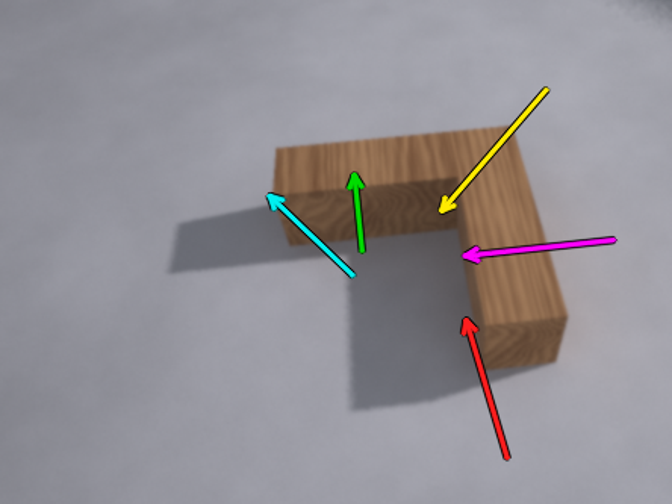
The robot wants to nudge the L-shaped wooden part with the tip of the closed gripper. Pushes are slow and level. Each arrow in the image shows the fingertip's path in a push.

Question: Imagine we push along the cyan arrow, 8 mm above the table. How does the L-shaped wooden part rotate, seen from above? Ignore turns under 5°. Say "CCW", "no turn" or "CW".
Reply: CW
